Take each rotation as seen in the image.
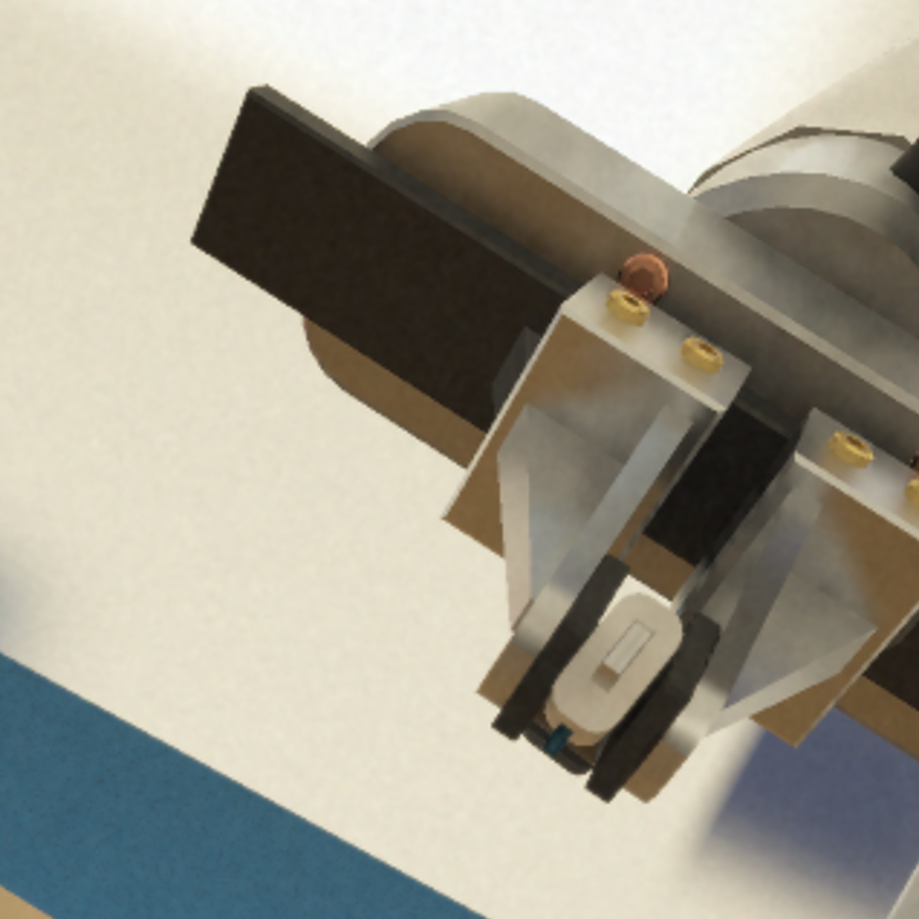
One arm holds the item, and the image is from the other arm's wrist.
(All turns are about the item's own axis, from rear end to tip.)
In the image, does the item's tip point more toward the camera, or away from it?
Toward
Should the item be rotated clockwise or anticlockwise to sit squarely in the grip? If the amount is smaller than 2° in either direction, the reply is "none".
Anticlockwise
